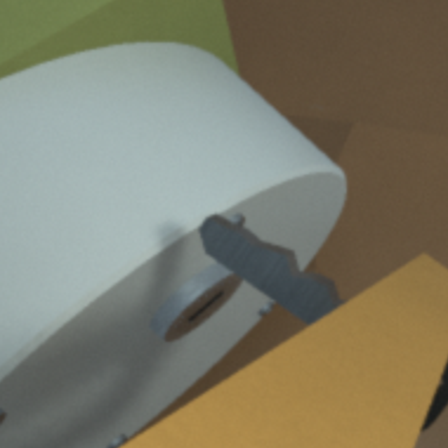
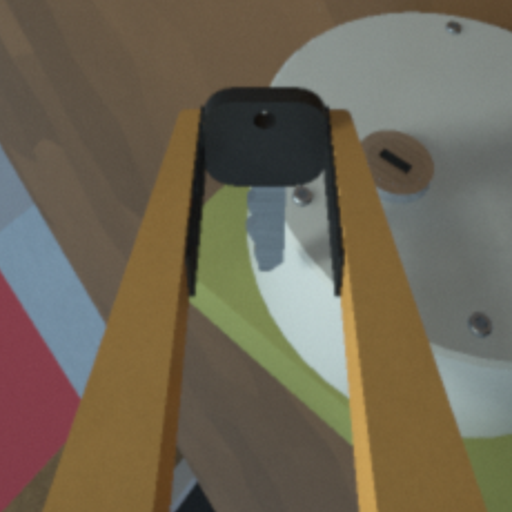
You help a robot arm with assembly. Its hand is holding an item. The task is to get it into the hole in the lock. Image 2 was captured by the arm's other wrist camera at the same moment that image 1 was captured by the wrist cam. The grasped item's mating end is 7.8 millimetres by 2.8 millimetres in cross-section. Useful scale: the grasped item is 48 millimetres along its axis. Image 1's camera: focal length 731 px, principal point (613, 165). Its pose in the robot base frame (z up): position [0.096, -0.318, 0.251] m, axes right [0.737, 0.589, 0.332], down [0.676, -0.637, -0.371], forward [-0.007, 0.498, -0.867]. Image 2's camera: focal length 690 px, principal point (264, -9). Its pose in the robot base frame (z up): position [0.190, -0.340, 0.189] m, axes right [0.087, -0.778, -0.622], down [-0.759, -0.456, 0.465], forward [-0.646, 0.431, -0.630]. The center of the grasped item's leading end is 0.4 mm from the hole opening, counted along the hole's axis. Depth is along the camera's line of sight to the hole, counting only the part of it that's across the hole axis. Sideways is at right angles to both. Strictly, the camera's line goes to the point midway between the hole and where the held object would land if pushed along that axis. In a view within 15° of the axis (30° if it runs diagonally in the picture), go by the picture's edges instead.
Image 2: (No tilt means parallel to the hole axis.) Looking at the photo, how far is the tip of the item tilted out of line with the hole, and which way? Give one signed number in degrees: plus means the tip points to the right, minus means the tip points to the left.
6°
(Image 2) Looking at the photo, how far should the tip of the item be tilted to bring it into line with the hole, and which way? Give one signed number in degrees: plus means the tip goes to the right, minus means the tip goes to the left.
-6°
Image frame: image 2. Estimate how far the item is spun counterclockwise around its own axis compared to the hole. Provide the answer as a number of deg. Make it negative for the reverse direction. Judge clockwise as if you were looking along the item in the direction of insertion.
38
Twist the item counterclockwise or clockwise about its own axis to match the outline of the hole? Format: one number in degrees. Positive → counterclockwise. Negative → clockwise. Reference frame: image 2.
-38
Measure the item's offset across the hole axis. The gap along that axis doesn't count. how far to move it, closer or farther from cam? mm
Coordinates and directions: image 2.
farther, 36.4 mm
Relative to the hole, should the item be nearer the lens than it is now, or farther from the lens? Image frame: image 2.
Farther
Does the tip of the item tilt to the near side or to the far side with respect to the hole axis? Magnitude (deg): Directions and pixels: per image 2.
near side, 4 degrees
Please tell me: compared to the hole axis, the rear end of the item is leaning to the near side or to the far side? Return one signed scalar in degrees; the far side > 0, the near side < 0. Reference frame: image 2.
4
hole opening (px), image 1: (205, 306)
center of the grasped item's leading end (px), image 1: (207, 220)
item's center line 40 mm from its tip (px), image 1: (413, 365)
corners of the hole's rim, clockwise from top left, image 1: (187, 319), (221, 290), (223, 293), (189, 322)
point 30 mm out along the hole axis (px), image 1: (314, 405)
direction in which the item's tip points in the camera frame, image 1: [-0.80, -0.60, -0.08]
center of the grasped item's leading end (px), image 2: (264, 265)
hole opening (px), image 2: (395, 161)
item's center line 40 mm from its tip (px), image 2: (264, 129)
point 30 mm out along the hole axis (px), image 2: (423, 76)
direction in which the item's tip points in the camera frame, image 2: [0.00, 0.82, 0.57]
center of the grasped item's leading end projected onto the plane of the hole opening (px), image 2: (264, 265)
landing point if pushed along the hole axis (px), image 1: (205, 219)
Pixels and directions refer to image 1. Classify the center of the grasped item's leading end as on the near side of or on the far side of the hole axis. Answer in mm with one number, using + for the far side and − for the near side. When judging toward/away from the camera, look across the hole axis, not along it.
-41.2
